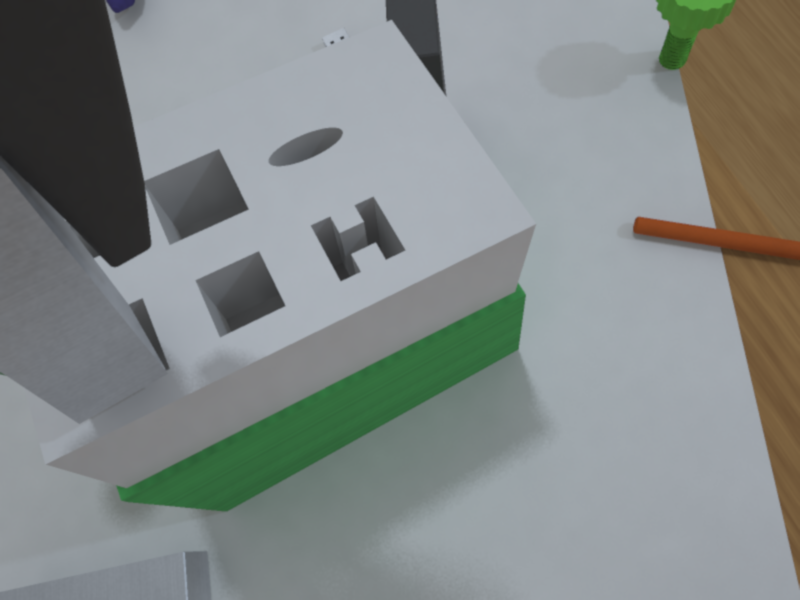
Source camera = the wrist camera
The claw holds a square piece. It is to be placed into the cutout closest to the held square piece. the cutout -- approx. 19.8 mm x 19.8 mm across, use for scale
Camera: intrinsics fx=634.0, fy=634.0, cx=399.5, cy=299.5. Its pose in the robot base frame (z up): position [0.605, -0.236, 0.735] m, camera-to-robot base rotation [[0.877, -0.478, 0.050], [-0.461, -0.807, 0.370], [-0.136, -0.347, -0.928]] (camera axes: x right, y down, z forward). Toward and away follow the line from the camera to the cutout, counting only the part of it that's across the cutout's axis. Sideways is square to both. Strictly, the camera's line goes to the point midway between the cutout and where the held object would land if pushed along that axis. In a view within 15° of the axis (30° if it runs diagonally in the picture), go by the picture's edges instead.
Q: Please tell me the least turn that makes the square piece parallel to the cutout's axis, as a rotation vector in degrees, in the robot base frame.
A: [0, -6, 0]
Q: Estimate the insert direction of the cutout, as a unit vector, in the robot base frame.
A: [-0.11, 0.00, -0.99]
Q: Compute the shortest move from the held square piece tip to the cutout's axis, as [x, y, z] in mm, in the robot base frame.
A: [0.1, 5.6, 0.0]
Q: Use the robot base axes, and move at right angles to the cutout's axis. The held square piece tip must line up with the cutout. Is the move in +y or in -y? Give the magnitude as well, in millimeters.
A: 5.6 mm +y
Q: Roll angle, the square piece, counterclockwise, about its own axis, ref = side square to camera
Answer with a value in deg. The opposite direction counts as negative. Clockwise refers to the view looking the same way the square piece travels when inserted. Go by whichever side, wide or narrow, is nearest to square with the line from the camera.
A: -15
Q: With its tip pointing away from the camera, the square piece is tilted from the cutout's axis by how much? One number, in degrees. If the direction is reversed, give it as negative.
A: 3
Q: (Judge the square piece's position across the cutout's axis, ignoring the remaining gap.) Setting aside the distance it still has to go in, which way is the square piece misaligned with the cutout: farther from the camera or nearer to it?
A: Nearer
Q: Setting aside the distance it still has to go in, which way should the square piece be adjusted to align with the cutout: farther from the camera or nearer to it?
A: Farther
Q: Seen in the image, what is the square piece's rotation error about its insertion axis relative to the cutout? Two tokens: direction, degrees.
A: anticlockwise 7
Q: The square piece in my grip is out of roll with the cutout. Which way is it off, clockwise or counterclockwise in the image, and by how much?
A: Counterclockwise, by 7°.
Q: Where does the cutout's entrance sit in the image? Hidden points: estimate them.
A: [114, 351]
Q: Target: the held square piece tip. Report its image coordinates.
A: [105, 362]
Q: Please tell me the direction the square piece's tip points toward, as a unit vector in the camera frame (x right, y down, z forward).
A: [-0.06, 0.44, 0.90]
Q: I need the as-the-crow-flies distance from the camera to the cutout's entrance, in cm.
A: 15.9 cm
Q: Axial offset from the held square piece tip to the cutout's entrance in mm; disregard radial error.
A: 7.7 mm
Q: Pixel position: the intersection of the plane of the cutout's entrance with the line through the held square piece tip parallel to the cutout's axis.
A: [121, 373]
